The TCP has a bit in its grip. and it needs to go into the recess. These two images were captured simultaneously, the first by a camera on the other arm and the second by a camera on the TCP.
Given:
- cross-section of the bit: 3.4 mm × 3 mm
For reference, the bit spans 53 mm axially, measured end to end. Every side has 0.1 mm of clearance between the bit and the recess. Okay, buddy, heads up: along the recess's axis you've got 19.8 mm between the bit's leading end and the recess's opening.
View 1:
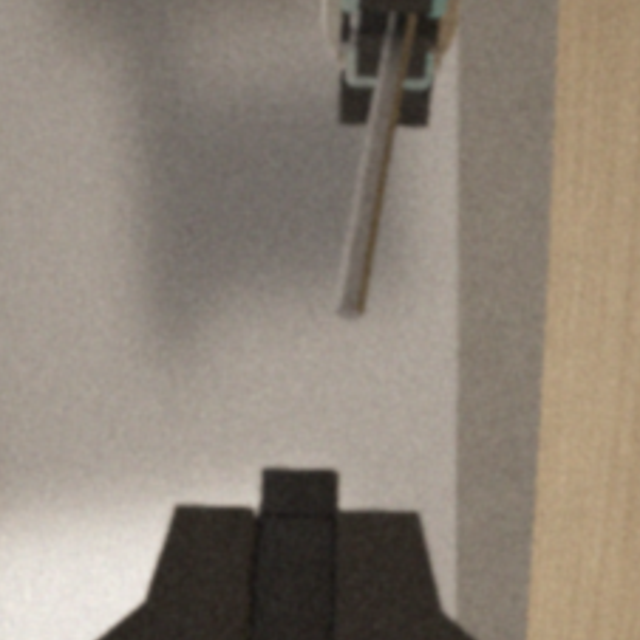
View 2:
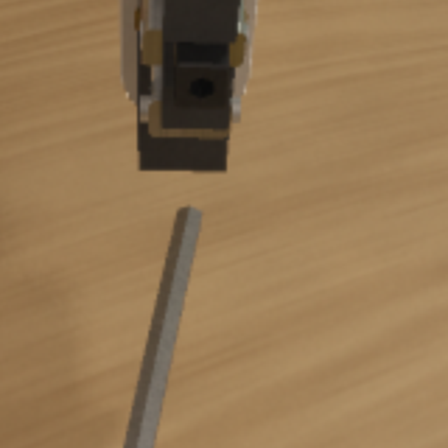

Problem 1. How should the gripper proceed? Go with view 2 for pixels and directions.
Tilt the bit's back end 11 deg right and 6 deg closer to the camera, pivoting on its tip. Move the bit 2 mm right and 4 mm closer to the camera. Then push it straight in.
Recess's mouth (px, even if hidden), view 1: (301, 482)
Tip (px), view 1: (348, 314)
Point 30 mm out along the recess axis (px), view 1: (318, 252)
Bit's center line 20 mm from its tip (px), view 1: (374, 166)
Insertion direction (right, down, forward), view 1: [0.02, 0.87, -0.49]
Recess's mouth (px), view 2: (201, 88)
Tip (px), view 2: (190, 213)
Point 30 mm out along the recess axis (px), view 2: (207, 253)
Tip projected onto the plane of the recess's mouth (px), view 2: (188, 110)
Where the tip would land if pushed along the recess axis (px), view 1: (340, 476)
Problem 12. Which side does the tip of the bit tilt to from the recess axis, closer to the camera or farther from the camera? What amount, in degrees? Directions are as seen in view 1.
11 deg farther
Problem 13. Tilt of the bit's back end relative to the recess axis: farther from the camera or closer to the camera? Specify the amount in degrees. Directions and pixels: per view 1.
11 deg closer
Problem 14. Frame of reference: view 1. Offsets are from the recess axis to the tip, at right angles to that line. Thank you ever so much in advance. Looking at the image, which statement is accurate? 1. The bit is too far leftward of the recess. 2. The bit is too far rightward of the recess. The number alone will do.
2
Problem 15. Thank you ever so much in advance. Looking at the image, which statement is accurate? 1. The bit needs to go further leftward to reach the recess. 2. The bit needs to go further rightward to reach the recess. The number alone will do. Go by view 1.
1
